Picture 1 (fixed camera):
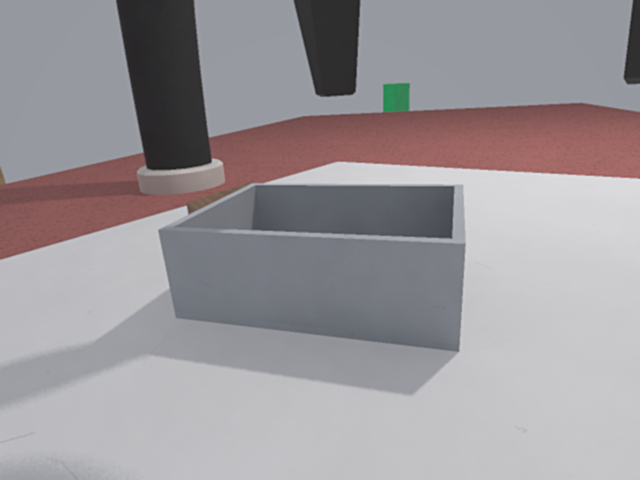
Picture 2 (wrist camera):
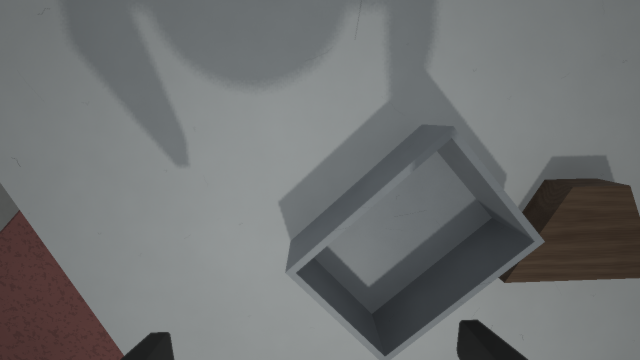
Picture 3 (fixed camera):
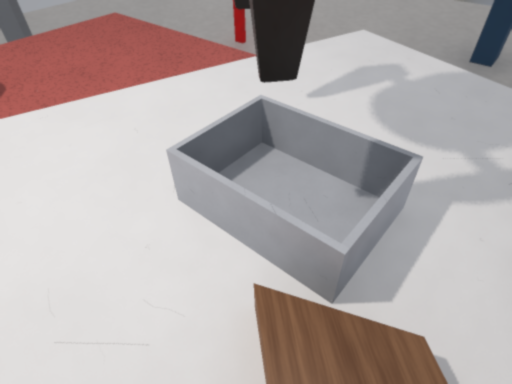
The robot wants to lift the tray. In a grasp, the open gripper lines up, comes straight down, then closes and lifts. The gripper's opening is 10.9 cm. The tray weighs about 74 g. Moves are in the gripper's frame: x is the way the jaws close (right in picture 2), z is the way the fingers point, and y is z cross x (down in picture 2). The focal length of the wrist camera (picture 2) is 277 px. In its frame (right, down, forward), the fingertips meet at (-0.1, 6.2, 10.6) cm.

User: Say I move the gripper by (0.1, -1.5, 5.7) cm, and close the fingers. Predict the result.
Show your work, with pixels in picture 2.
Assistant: Open fingertips: (219, 244) and (410, 237)
Their height above the table: 2.7 cm
Way in: clear.
The fingers overlap it by 1.3 cm from their tips.
Width at the pads: 2.6 cm
Once gripped, the pads press on it head-on.
Weight: about 74 g
Center of mass: (400, 237), 5.4 cm horizontally from the middle of where it's gripped
The pads can hold that.
Answer: It's held firmly, and lifts cleanly.

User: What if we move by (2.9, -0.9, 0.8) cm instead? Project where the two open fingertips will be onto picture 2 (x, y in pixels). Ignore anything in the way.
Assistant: (252, 310) and (519, 299)

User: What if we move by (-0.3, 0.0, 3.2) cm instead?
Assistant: (198, 294) and (418, 286)

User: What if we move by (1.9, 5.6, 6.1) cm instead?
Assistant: (261, 343) and (430, 336)

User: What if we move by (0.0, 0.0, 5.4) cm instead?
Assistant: (219, 270) and (409, 264)
